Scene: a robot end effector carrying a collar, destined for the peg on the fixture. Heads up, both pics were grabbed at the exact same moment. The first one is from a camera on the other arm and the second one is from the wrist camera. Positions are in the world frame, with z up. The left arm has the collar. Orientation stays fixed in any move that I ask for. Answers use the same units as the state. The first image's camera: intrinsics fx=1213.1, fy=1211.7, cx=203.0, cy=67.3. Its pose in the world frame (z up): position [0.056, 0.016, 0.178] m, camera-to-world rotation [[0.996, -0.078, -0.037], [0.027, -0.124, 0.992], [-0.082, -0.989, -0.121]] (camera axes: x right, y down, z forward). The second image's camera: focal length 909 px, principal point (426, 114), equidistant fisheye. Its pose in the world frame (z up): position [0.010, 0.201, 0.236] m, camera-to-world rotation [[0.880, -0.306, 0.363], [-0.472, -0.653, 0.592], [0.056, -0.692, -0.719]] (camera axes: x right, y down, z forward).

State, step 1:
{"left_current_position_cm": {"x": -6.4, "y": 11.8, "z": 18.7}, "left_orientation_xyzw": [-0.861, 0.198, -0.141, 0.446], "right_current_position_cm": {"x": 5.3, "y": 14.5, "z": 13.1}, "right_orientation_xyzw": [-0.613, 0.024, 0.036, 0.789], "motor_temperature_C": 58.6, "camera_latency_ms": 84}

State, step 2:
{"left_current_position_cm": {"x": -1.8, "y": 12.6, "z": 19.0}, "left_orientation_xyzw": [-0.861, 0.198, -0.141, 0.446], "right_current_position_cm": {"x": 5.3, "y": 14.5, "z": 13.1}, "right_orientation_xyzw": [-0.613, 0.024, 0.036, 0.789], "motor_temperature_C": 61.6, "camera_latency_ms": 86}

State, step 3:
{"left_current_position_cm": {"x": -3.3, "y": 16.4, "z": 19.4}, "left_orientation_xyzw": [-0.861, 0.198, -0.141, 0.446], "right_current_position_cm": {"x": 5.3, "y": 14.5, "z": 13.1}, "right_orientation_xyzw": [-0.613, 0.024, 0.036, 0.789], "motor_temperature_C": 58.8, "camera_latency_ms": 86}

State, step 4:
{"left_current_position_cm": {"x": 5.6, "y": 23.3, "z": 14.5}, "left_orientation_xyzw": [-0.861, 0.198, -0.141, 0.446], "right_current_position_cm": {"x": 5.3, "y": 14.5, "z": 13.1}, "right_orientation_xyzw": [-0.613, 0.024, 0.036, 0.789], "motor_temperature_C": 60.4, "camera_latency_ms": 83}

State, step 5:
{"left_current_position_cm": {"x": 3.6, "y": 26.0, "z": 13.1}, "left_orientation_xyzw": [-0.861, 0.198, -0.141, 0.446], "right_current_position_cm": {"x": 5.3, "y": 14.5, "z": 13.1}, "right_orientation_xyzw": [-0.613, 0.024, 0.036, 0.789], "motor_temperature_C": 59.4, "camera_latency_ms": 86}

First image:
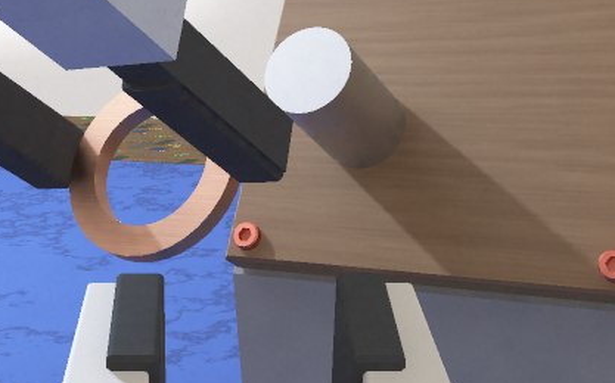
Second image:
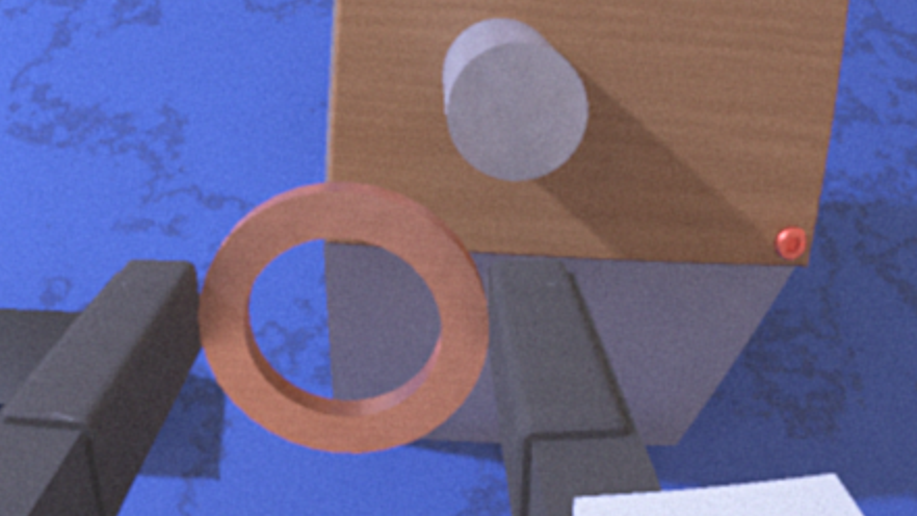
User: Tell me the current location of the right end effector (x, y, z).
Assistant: {"x": 5.3, "y": 14.5, "z": 13.1}
